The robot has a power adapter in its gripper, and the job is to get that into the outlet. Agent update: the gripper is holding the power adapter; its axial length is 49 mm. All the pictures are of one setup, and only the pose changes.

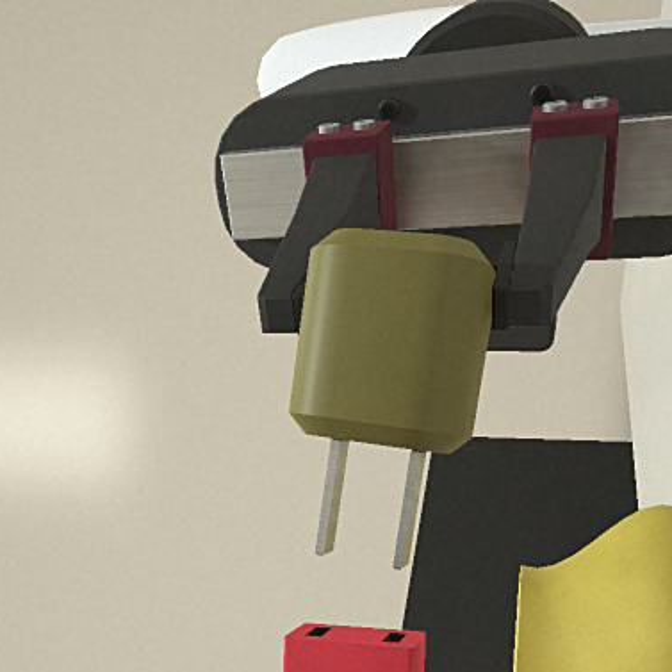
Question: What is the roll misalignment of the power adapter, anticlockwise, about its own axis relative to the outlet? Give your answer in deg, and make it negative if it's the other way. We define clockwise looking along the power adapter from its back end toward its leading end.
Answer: 0
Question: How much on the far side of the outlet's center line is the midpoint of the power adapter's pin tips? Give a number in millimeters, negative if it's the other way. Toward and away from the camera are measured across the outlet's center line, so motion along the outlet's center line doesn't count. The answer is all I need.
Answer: -1.7
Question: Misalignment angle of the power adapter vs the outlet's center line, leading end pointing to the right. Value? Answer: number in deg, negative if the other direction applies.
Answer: -7
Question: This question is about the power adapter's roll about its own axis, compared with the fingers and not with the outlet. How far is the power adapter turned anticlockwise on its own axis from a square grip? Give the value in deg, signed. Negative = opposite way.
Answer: 0
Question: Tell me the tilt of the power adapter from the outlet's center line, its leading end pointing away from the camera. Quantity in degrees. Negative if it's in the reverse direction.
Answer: 1
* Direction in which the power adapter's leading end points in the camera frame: [-0.13, 0.98, 0.13]

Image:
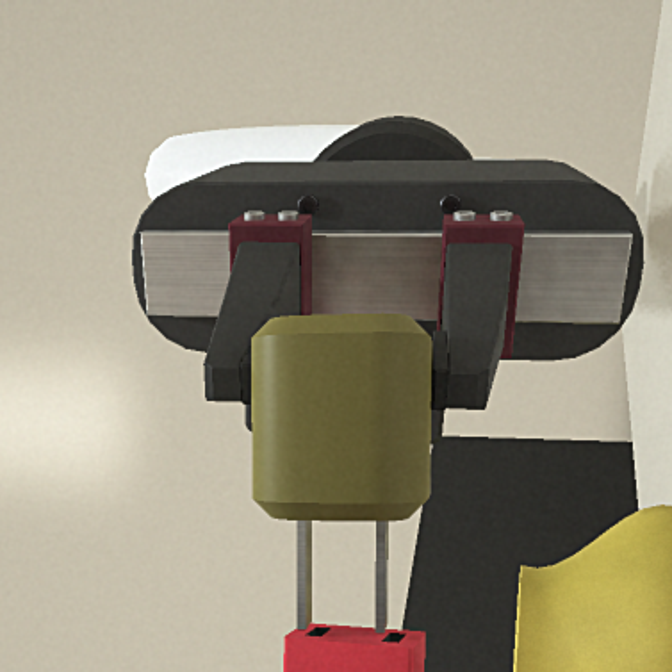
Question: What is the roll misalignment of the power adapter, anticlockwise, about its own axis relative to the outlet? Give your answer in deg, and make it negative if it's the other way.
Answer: 6
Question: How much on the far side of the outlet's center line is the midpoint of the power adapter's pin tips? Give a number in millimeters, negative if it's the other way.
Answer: -0.2
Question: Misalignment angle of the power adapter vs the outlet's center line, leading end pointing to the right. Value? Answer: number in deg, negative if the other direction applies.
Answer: 1
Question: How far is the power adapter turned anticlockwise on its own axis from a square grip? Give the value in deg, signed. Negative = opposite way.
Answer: -3
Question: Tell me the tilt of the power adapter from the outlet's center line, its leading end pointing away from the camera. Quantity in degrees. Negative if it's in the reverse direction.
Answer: 1
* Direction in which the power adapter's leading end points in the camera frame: [0.00, 0.99, 0.12]

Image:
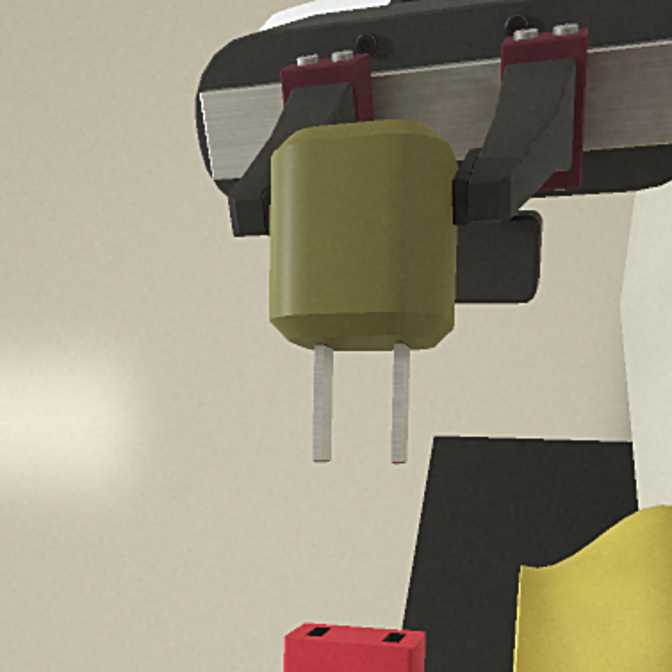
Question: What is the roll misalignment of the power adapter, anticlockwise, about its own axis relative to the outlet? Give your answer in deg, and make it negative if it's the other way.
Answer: 0
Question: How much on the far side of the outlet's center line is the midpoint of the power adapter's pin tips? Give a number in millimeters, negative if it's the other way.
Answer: 0.0
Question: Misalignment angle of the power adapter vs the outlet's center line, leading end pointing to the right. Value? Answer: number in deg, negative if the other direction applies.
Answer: 0
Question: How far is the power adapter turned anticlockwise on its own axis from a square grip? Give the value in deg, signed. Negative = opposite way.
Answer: 0
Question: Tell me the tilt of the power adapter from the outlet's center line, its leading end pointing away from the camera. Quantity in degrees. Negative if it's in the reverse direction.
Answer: 0
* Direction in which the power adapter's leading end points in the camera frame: [-0.01, 1.00, 0.10]

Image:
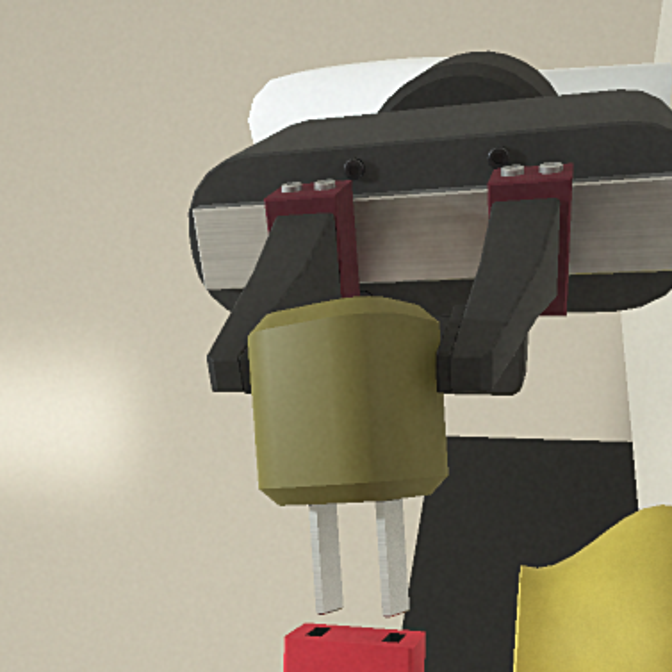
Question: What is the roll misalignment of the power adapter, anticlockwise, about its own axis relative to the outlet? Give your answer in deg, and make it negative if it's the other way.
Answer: -18
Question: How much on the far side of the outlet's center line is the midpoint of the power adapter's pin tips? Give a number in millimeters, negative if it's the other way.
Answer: 1.8
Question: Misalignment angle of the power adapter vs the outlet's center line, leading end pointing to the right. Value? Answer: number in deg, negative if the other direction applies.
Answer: 5
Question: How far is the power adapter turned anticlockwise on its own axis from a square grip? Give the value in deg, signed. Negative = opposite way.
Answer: -18
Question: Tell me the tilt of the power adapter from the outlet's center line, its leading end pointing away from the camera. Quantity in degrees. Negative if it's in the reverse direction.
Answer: -1
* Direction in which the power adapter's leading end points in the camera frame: [0.07, 1.00, 0.07]

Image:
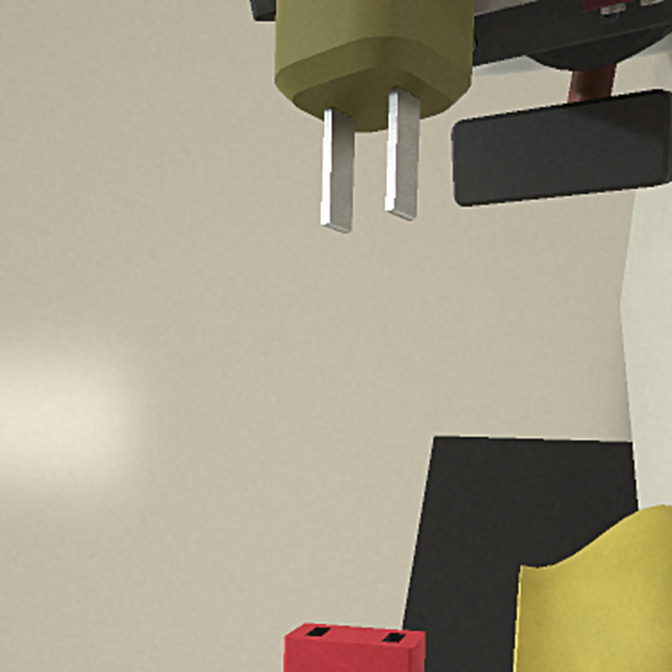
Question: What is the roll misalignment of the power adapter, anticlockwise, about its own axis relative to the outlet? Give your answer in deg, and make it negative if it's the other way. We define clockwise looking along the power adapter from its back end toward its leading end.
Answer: -24
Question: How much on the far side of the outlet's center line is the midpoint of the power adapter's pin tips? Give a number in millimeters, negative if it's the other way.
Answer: 3.4
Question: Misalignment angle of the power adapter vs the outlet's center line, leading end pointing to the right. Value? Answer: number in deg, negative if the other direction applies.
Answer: 0
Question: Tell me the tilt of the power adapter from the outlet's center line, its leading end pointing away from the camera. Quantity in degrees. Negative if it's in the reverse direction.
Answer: -2
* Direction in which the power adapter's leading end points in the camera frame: [-0.02, 1.00, 0.06]

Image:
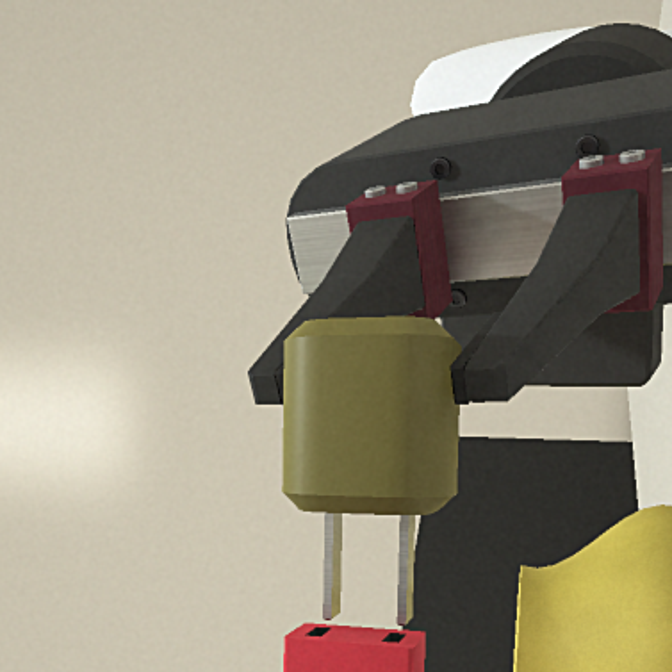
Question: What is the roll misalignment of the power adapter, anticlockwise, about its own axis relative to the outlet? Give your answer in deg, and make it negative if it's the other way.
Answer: -1
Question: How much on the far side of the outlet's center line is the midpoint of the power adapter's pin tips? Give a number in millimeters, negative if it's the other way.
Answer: 6.2
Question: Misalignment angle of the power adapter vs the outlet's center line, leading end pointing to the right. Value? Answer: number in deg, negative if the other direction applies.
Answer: 0
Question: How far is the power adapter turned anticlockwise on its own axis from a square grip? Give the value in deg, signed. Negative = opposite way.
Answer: 12
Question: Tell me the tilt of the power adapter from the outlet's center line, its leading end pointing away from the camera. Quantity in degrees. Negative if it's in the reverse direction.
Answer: 0
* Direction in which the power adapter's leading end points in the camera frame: [-0.01, 1.00, 0.10]

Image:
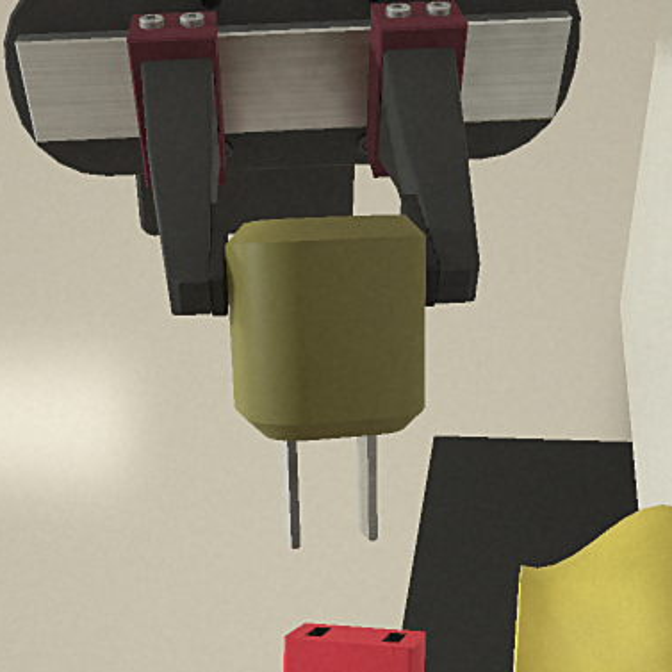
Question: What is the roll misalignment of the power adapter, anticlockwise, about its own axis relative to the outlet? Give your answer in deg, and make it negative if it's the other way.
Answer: 29
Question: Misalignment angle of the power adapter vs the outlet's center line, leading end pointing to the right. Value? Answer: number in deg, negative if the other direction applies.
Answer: 2
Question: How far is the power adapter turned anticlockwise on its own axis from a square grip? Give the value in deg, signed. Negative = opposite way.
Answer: 11
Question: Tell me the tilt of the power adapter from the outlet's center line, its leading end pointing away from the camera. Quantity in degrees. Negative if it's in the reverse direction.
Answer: 12
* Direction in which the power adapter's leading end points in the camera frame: [0.04, 0.95, 0.30]

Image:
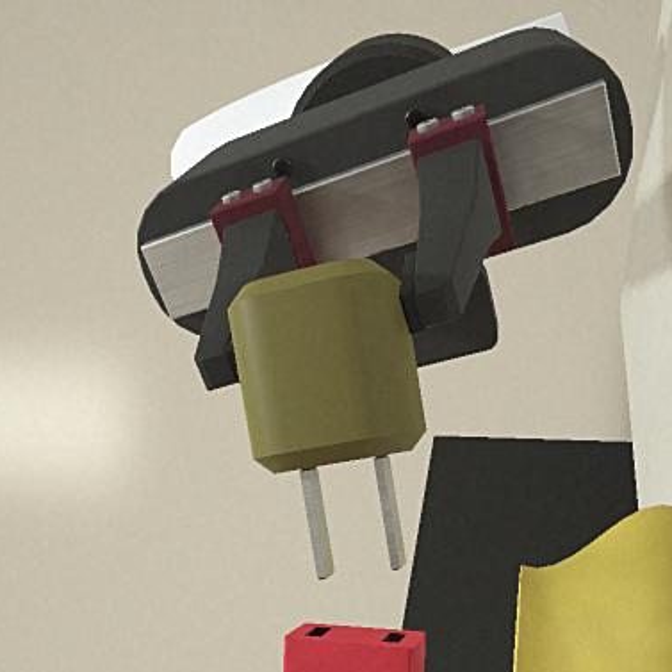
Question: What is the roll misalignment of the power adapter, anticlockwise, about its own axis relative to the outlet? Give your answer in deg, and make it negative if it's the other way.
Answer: 0
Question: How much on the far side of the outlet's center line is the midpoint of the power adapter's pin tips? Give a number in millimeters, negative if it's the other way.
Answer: 5.5
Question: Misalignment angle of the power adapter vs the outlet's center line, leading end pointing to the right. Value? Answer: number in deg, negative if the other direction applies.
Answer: 11
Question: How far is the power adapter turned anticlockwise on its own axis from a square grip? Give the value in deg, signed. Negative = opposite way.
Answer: 0
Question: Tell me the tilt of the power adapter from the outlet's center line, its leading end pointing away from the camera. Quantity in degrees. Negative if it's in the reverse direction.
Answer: -1
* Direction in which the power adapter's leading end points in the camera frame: [0.17, 0.98, 0.07]
